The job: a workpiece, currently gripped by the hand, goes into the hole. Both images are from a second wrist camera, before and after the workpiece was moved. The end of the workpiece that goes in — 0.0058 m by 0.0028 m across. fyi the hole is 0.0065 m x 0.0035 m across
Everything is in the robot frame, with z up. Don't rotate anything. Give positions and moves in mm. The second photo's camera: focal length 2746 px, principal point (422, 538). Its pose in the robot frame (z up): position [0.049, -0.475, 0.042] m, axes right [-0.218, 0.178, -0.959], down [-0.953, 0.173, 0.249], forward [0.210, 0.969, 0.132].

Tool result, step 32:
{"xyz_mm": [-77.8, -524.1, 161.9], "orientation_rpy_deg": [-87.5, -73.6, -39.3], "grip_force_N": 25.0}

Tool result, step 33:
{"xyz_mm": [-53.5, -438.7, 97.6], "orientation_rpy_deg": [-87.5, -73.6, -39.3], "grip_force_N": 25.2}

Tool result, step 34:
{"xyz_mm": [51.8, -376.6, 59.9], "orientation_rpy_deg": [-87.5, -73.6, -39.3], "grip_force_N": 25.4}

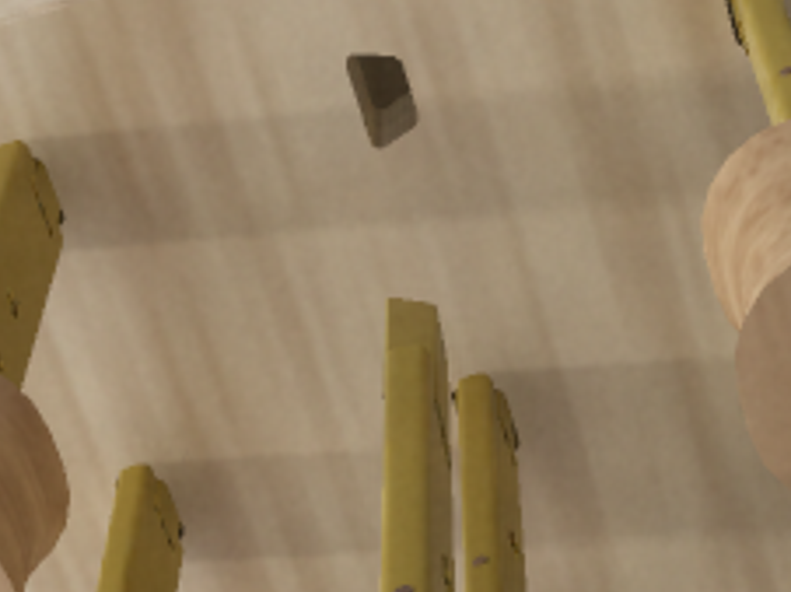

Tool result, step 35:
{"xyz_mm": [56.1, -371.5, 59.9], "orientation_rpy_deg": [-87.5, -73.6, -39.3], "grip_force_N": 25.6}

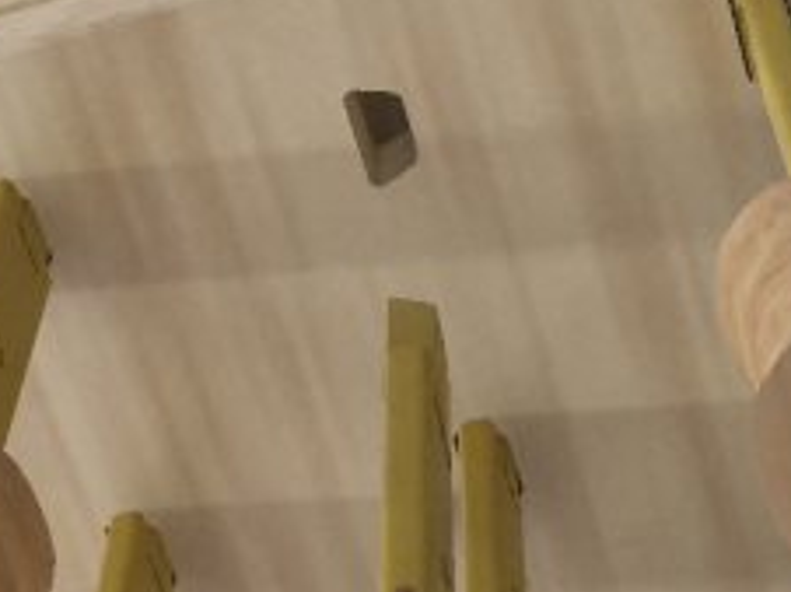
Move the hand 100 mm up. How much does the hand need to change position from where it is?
[0.0, 0.0, 100.0]
